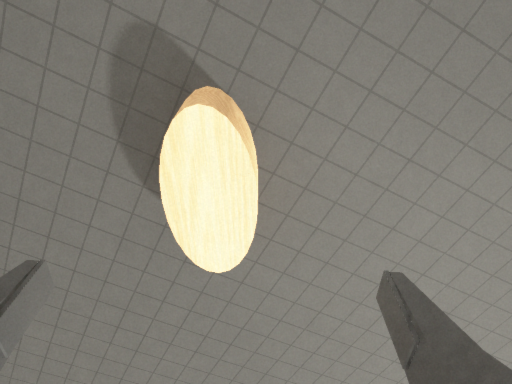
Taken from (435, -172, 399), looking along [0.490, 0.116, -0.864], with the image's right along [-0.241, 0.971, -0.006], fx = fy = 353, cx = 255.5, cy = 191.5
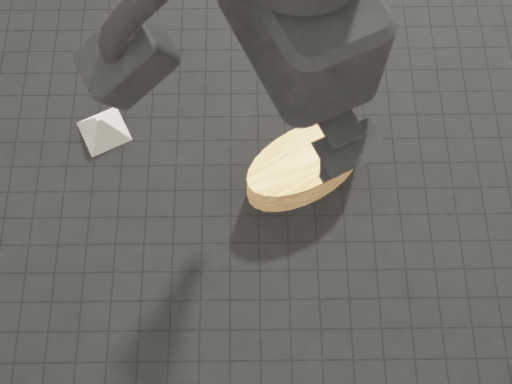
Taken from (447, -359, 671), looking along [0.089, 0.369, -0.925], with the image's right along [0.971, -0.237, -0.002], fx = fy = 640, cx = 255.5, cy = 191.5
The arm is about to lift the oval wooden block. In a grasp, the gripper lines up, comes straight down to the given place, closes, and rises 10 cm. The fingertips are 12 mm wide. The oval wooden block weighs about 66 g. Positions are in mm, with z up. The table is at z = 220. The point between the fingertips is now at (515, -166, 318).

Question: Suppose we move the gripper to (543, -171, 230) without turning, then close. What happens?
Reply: It's held firmly, and lifts cleanly.

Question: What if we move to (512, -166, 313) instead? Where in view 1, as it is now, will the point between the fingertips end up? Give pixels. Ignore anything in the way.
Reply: (219, 261)

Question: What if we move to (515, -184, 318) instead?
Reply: (158, 269)

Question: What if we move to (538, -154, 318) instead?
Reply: (237, 333)

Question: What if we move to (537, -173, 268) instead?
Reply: (204, 234)

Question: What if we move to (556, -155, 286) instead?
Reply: (229, 299)

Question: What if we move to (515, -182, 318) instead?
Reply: (165, 269)

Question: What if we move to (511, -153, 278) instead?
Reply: (258, 209)
